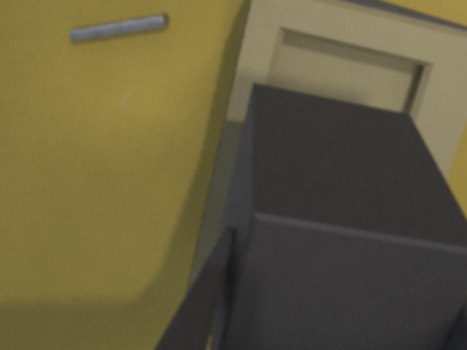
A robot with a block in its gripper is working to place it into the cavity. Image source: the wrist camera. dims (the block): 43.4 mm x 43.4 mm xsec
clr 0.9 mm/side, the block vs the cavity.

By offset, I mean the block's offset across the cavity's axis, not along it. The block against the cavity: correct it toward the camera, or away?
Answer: toward the camera
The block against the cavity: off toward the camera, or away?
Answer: away
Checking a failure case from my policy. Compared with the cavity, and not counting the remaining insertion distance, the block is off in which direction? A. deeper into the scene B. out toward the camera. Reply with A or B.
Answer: A
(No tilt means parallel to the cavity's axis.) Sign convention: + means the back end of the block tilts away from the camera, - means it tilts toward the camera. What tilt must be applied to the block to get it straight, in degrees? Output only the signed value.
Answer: -2
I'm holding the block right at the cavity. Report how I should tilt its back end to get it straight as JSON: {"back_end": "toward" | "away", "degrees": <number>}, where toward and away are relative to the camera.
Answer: {"back_end": "toward", "degrees": 2}
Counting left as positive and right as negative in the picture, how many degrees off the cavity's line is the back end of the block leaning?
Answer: -4°
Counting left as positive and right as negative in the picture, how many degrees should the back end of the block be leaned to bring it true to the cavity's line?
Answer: 4°
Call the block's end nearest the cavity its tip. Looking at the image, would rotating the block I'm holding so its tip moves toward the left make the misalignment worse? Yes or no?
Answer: Yes
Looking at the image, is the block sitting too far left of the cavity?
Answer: Yes
